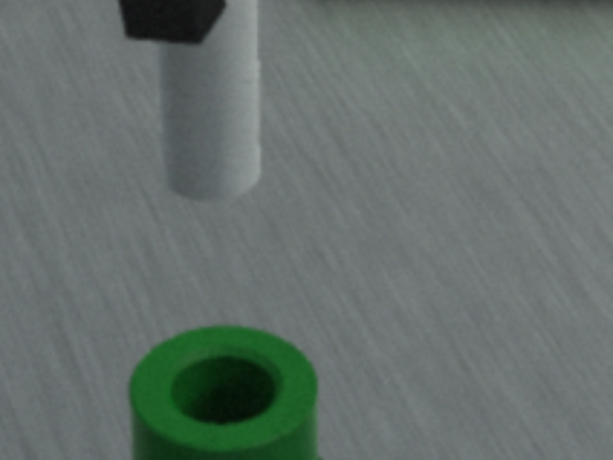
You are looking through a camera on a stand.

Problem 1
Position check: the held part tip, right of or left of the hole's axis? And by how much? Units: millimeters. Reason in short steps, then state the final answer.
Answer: Lower end at (210, 172), hole at (223, 384)
Gap along the axis ≈ 34.7 mm
Pushed straight in, it lands at (217, 381)
Its miss has a component of 5.4 px left
Scale that way ≈ 7.44 px/mm
Offset = 5.4 / 7.44 = 0.7 mm
Answer: Left, 0.7 mm

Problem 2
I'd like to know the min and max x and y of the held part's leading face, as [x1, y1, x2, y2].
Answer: [162, 144, 259, 201]

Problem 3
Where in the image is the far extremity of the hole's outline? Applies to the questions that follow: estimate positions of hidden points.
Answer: (222, 350)

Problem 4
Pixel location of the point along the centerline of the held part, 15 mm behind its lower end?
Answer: (207, 72)

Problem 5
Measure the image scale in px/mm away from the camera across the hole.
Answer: 4.9

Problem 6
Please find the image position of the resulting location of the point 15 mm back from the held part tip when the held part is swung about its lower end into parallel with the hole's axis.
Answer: (207, 72)
